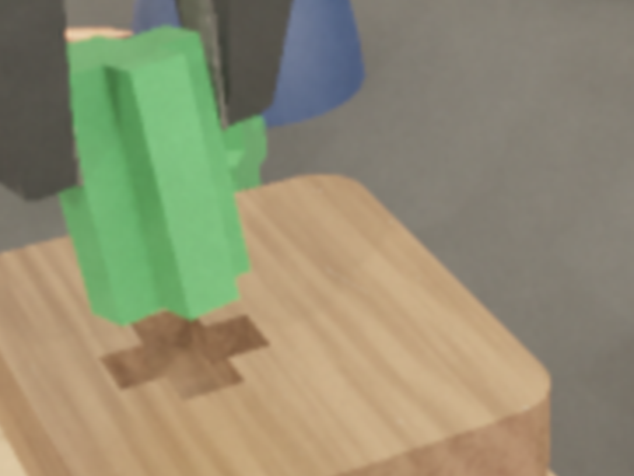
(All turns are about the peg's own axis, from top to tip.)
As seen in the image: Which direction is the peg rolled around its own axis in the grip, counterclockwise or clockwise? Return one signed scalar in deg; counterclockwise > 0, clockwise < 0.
0
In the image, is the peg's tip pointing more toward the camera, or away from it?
Away
